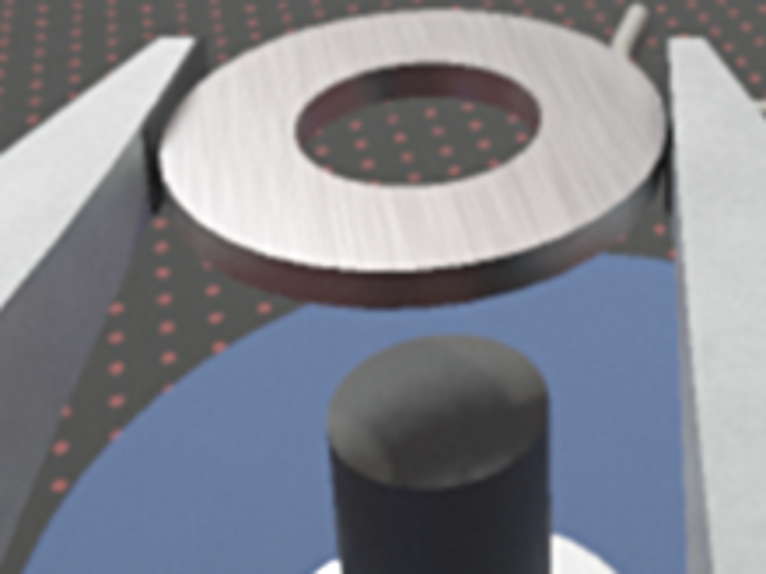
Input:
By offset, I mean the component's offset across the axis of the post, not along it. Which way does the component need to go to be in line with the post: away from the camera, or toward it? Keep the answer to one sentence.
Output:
It needs to go away from the camera.
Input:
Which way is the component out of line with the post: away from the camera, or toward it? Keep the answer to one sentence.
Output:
It is out of line toward the camera.
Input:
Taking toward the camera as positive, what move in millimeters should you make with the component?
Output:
-1.7 mm
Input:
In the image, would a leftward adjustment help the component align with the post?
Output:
No
